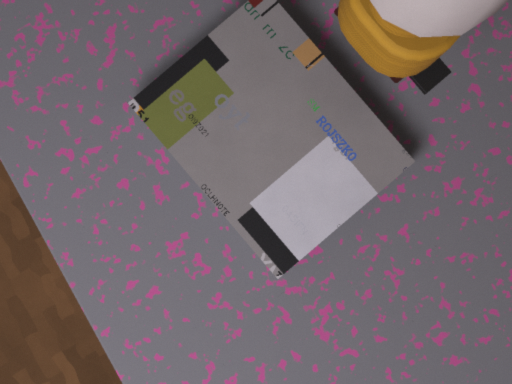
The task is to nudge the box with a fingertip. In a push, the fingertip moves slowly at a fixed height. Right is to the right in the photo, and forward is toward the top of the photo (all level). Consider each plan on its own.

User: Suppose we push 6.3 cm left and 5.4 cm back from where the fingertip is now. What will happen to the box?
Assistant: It slides along with almost no turn.

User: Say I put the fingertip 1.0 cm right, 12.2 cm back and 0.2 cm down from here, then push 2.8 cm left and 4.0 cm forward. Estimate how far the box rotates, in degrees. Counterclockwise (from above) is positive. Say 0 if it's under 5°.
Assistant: 7

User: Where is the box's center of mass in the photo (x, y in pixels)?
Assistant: (270, 133)

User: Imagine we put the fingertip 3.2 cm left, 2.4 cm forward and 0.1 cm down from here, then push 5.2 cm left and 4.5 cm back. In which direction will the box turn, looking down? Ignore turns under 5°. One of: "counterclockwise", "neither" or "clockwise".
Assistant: counterclockwise

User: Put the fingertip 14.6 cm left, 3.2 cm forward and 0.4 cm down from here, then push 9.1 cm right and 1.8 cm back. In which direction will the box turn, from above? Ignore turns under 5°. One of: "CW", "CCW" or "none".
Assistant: CW

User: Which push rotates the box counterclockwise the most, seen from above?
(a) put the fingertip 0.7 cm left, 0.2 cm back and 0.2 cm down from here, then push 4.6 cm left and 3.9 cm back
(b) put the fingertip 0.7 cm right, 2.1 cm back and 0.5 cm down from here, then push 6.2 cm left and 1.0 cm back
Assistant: (b)

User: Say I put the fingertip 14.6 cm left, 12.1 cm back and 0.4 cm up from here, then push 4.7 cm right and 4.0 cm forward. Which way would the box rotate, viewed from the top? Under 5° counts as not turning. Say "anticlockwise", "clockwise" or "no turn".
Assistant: no turn

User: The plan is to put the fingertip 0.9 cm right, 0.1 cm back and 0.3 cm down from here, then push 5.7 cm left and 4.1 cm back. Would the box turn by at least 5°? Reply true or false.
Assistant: false

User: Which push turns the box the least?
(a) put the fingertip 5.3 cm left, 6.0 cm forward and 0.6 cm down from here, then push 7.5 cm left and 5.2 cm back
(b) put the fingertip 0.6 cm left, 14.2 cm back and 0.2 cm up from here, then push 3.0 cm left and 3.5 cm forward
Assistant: (b)

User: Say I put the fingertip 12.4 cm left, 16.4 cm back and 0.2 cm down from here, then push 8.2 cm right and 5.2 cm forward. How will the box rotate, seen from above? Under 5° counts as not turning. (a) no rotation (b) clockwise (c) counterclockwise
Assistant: c

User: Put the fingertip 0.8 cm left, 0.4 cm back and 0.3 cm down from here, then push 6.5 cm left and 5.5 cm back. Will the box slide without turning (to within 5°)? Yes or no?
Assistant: Yes

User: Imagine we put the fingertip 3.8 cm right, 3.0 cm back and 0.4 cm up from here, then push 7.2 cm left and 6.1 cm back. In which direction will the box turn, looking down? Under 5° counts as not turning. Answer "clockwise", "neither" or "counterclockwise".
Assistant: clockwise

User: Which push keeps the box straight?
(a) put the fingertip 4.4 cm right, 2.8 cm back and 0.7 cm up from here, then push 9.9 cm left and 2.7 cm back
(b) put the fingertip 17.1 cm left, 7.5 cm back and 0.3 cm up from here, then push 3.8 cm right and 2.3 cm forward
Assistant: (a)
